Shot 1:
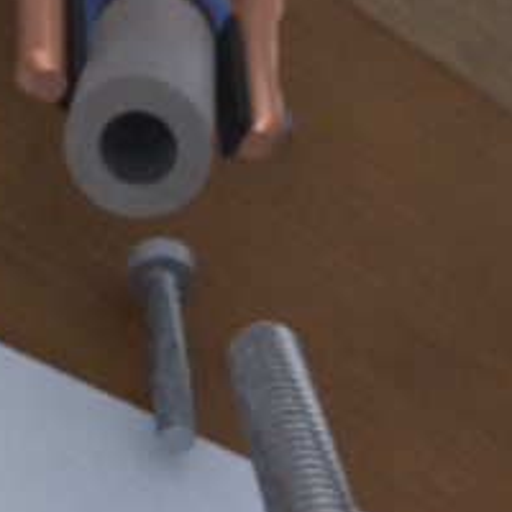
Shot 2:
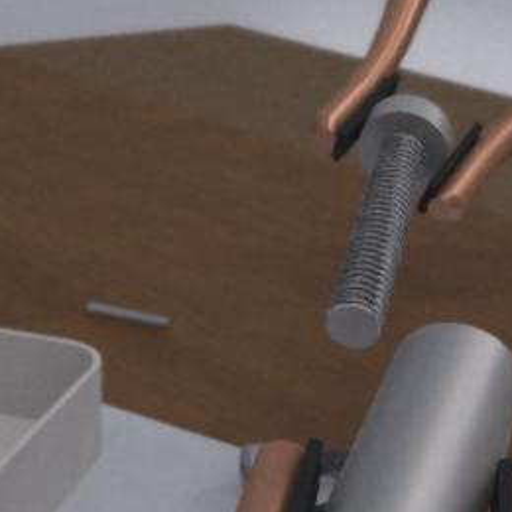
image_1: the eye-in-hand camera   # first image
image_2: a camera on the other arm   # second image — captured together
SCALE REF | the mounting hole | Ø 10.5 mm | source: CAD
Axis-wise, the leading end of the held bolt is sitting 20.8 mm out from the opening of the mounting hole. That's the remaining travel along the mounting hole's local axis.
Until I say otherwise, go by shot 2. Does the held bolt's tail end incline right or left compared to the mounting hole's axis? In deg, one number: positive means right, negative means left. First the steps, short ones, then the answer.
Tip at (352, 327)
50 mm back along its center line: (397, 171)
If it were straight, that would be at (427, 182)
The difference has a component of 32.2 px left
At about 4.95 px/mm, that's 32.2 / 4.95 = 6.5 mm
Its tail end leans asin(6.5 / 50) = 7° that way, so its tip points right
Final answer: -7
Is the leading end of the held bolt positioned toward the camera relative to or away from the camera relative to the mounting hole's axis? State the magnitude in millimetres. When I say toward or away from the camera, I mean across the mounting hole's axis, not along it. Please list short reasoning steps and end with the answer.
Shot 2: tip at (352, 327), mounting hole at (458, 377)
Shot 1: tip at (263, 354), mounting hole at (138, 148)
Let g be the gap along the axis, d the offset away from shot 2's camera, and s the offset to the right in shot 2
s ≈ -18.3 mm
In shot 2 it looks 1.5 mm out along the axis: 0.66 g - 0.75 d - 0.06 s = 1.5
In shot 1 it looks 22.6 mm out along the axis: 0.36 g + 0.93 d + 0.08 s = 22.6
Solving: g = 20.8 mm, d = 17.8 mm
Final answer: away, 17.8 mm
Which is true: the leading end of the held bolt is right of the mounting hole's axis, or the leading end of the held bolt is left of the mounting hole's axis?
left
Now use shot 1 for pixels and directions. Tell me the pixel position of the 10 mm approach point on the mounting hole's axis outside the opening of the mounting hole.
(134, 177)
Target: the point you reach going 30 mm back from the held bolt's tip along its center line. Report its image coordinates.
(301, 483)
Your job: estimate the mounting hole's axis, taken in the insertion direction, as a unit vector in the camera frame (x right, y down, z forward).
[-0.05, -0.56, 0.82]
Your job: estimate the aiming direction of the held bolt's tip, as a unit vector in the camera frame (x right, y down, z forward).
[-0.18, -0.57, 0.80]
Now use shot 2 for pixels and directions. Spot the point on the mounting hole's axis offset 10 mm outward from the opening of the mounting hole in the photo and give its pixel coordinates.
(473, 336)
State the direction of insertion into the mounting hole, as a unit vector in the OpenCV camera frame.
[-0.28, 0.62, -0.74]
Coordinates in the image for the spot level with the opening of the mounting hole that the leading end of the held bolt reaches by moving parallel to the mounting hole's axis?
(311, 405)
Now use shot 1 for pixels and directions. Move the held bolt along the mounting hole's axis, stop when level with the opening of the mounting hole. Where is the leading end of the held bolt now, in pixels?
(261, 284)
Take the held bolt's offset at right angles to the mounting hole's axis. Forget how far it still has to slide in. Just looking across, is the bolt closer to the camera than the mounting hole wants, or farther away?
farther away
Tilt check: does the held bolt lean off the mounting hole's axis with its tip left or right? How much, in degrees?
left, 7°
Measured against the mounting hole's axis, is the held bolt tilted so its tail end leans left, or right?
right
